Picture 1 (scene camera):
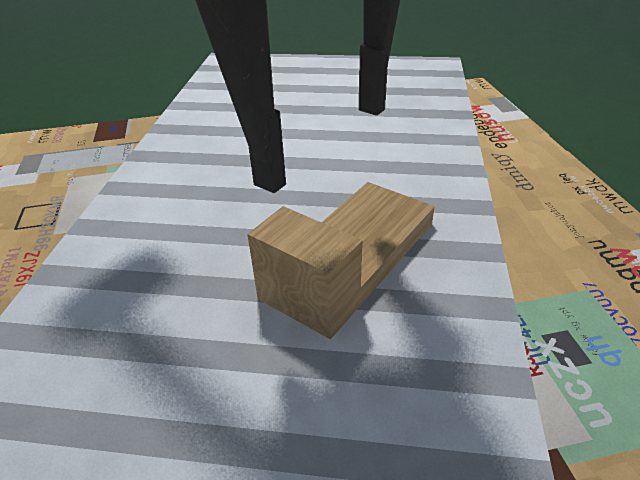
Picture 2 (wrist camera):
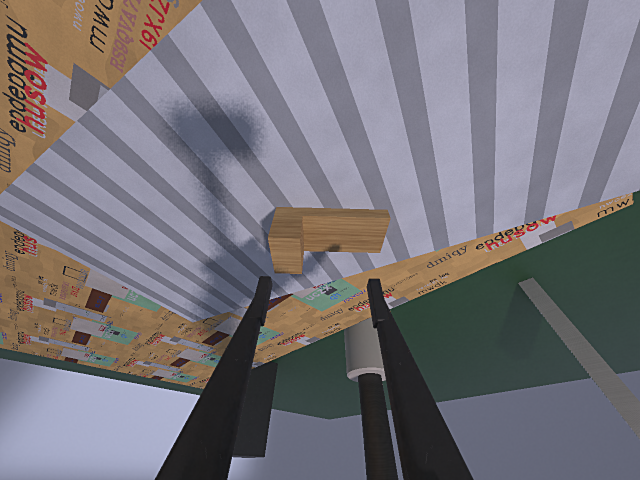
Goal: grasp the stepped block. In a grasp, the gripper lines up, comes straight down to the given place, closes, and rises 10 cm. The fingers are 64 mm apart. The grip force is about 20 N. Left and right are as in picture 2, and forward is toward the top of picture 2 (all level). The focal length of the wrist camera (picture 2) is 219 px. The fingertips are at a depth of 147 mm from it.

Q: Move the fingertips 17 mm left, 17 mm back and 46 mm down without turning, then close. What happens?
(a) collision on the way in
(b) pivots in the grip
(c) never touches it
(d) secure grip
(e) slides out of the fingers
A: d
